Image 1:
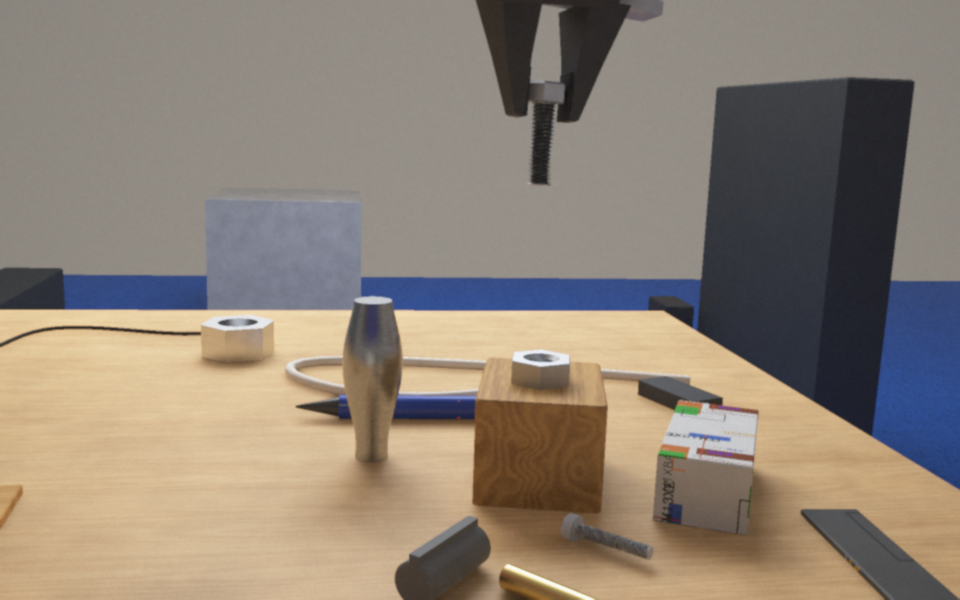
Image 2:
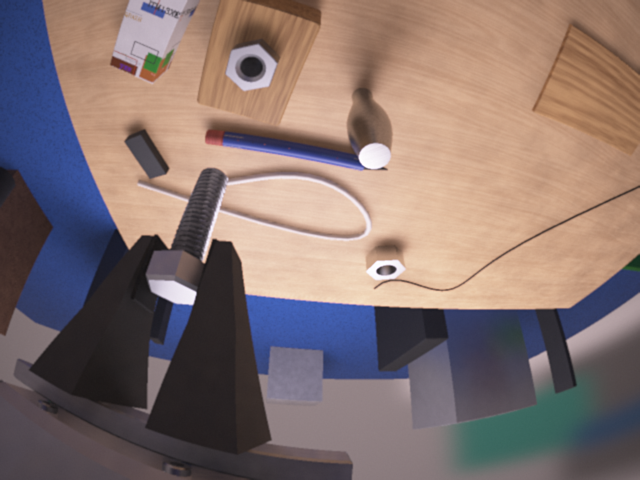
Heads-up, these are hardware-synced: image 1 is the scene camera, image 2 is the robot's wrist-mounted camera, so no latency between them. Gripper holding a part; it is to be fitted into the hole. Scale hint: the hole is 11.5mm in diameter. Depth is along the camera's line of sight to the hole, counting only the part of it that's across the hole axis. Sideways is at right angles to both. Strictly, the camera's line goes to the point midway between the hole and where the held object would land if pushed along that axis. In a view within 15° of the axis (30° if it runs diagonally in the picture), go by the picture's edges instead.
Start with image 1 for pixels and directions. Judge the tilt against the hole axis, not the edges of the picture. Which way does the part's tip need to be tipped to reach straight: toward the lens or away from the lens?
Away from the lens, by 3°.
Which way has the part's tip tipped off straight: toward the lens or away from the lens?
Toward the lens, by 3°.
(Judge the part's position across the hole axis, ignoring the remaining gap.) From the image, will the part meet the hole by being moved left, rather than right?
No
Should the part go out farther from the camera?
No
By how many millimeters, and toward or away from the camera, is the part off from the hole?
10.4 mm away from the camera.
